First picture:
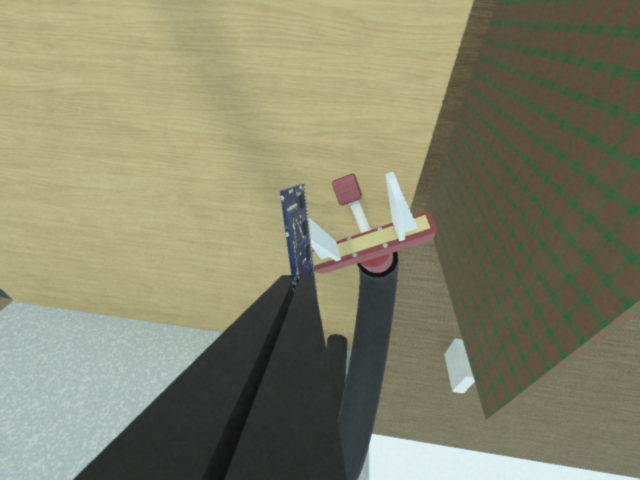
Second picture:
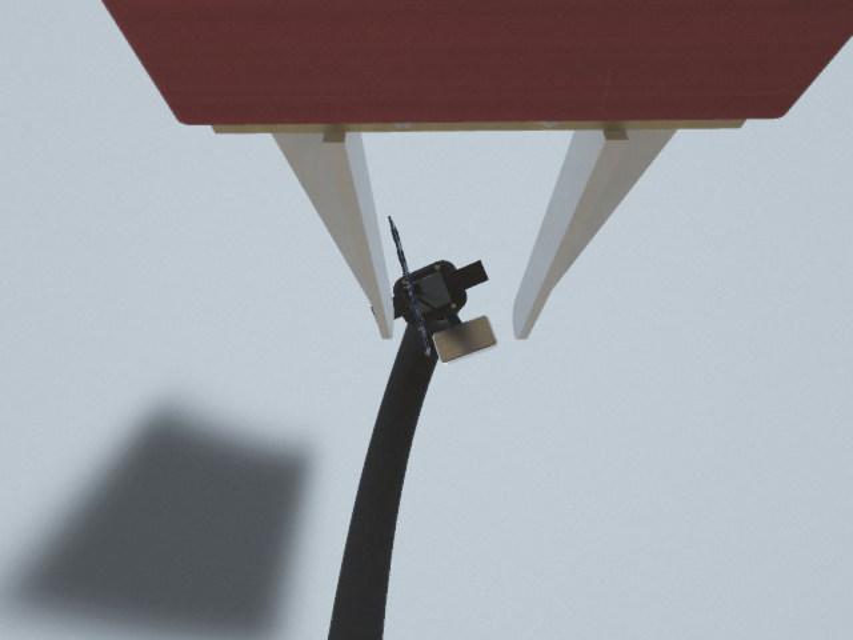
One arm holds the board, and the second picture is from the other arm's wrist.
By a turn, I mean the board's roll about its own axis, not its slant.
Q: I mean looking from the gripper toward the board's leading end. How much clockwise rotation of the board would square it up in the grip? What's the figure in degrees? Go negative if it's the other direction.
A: +7
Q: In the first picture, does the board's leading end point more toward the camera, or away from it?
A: Away
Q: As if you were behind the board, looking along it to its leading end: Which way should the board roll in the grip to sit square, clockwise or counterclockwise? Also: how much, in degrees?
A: 7° clockwise
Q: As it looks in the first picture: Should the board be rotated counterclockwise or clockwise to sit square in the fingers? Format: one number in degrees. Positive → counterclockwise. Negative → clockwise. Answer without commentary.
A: -7
